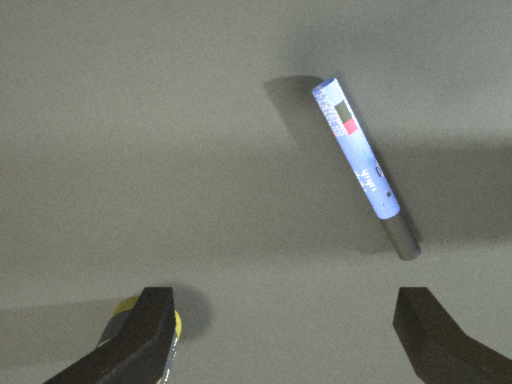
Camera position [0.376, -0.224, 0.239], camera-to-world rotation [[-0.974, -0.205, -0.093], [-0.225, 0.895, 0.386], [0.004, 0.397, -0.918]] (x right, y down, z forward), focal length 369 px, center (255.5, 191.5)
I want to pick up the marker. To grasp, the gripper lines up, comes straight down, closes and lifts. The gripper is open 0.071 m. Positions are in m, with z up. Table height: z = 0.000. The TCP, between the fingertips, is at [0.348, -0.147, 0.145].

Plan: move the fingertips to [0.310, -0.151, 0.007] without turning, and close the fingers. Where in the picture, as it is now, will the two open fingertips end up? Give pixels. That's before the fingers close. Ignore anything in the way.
[272, 172] and [378, 172]

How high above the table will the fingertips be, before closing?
0.007 m

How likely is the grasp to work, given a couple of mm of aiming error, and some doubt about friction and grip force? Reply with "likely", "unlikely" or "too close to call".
unlikely

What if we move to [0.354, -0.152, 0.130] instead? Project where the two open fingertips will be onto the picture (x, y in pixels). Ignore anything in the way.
[168, 264] and [370, 264]

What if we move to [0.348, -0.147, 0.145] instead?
[174, 307] and [395, 307]

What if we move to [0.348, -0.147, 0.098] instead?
[195, 233] and [357, 233]

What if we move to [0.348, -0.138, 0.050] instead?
[205, 205] and [331, 205]
